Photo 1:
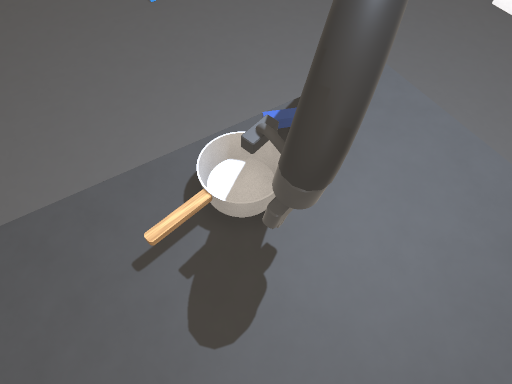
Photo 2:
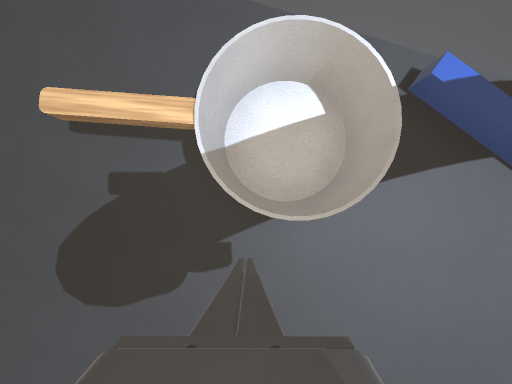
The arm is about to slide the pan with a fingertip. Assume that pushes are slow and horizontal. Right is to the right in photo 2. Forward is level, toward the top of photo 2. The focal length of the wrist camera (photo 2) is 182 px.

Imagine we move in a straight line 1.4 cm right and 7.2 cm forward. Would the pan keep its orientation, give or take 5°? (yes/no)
yes

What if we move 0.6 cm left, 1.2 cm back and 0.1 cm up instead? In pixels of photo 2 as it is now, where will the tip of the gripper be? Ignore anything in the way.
(238, 276)

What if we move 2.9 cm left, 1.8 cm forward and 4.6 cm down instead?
(223, 231)

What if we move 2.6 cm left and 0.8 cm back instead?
(216, 271)

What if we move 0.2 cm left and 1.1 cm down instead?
(244, 258)

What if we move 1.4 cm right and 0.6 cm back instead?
(261, 269)

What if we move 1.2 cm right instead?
(259, 262)
